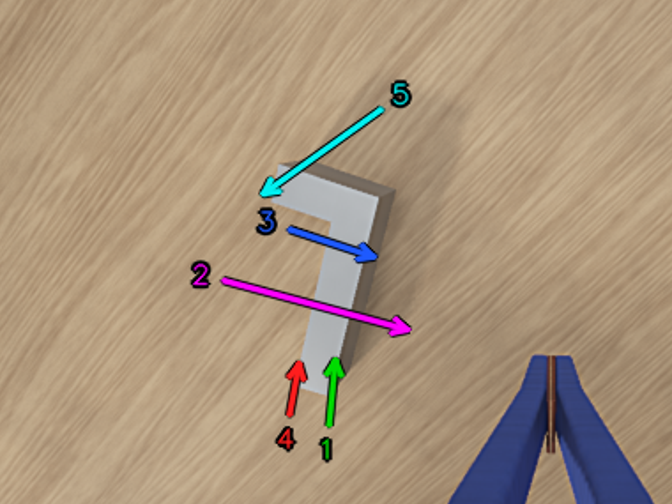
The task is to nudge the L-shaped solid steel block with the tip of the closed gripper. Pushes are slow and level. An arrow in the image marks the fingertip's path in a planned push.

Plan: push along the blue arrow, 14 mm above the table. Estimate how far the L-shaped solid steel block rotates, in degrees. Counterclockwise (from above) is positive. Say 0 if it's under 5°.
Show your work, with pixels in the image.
The push goes from (290, 229) to (373, 256).
In the image, it goes mostly right.
The center of mass is at (340, 268).
The push's line passes above the center of mass.
Pushing right, above the center of mass, turns it clockwise.
Answer: -25
